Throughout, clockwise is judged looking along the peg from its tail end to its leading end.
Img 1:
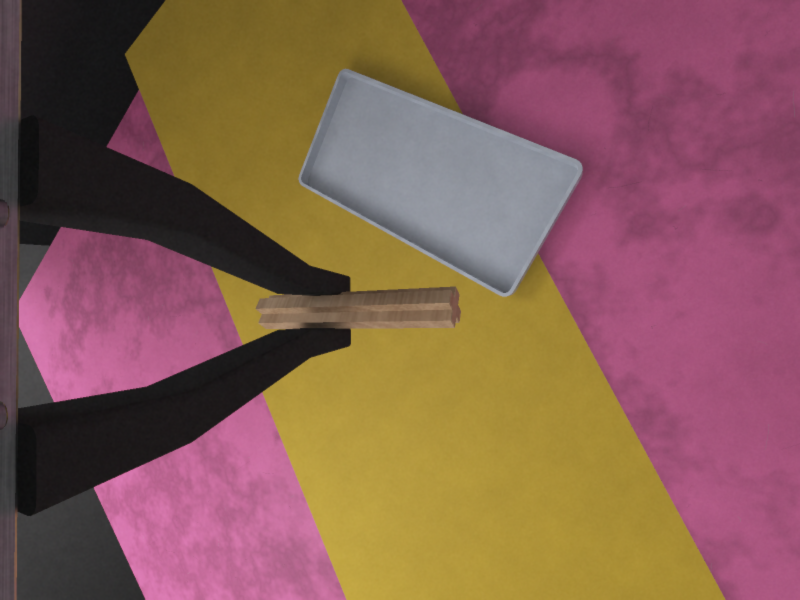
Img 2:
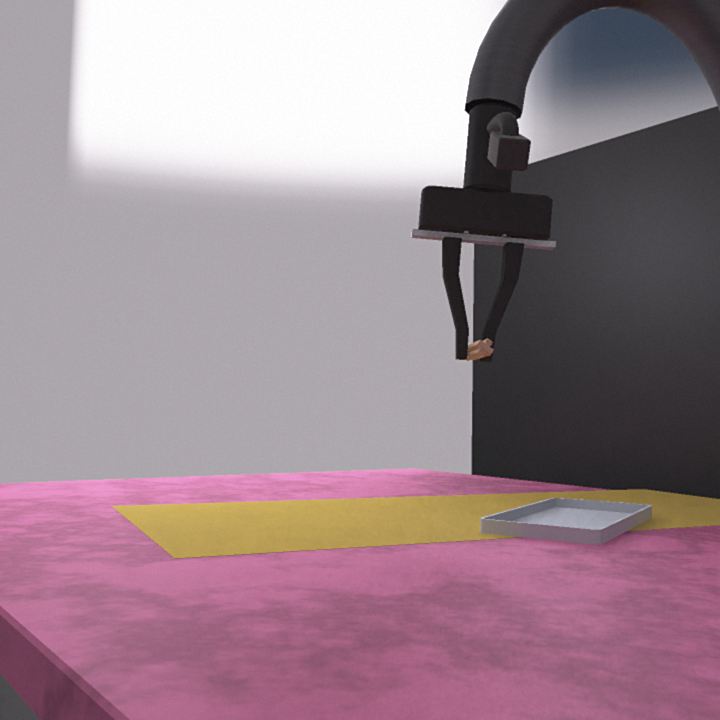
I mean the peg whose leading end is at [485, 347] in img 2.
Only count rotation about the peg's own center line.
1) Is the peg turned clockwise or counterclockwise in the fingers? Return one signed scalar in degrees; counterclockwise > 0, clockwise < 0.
31
